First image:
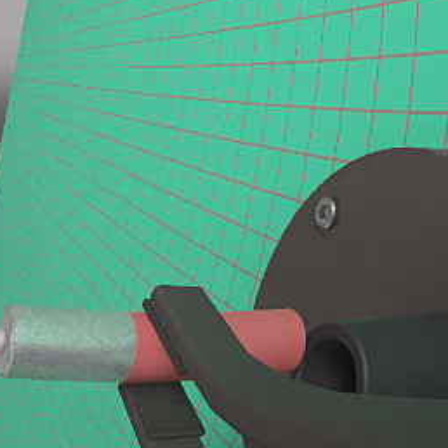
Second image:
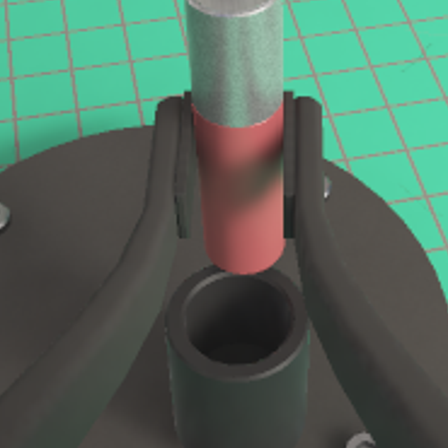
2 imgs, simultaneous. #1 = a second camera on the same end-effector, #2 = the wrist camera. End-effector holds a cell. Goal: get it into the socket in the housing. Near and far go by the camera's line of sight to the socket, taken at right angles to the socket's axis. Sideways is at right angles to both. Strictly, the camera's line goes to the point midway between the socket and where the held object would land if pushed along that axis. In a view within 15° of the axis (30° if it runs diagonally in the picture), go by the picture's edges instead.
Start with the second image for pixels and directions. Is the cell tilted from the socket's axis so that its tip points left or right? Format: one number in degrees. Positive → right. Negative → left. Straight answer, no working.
+1

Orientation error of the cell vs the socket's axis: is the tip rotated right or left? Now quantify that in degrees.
Right, 1 degree

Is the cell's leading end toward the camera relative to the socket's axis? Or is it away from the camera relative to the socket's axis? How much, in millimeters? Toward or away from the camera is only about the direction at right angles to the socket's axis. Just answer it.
Away, 10.7 mm

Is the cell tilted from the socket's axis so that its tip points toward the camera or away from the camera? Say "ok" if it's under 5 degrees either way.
ok

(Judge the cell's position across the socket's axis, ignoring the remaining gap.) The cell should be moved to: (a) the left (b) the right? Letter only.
a

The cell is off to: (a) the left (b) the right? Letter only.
b
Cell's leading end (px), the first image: (287, 340)
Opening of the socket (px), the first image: (324, 382)
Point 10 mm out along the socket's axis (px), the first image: (266, 389)
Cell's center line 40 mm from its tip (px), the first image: (33, 342)
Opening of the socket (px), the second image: (237, 316)
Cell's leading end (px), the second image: (244, 243)
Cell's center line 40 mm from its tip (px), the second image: (233, 11)
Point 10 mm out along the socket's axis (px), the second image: (236, 267)
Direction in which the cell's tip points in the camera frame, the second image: [0.00, 0.73, 0.68]
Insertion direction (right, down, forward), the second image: [-0.02, 0.73, 0.68]
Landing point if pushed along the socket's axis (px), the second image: (244, 248)
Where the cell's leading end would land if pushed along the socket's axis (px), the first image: (292, 340)

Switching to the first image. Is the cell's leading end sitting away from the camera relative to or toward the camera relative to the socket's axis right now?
Away

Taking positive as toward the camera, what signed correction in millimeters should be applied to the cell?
+8.1 mm
